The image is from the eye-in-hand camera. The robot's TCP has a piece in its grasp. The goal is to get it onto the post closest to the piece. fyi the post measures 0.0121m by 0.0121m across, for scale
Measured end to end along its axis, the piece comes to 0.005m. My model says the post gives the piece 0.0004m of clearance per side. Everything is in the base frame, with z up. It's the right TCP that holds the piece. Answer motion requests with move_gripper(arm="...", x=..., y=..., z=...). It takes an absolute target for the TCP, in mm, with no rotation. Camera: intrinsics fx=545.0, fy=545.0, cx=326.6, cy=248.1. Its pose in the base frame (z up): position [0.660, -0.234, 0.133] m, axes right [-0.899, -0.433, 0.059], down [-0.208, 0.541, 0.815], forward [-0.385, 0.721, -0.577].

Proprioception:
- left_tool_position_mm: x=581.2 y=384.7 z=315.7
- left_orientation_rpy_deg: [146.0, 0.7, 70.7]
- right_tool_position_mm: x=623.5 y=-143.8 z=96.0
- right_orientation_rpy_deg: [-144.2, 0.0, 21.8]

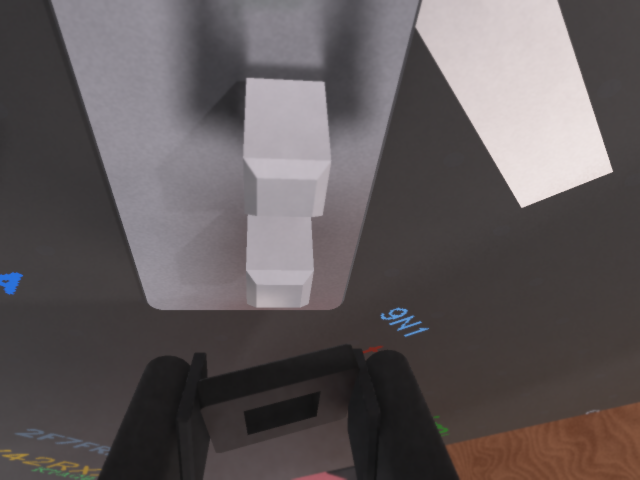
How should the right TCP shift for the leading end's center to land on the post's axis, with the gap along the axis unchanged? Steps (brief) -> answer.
Now at x=623.5 y=-143.8 z=96.0
Move by x=1.6 y=-5.6 z=0.0
x: 623.5 + 1.6 = 625.1
y: -143.8 - 5.6 = -149.4
z: 96.0 + 0.0 = 96.0
Answer: move_gripper(arm="right", x=625.1, y=-149.4, z=96.0)
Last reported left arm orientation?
[146.0, 0.7, 70.7]
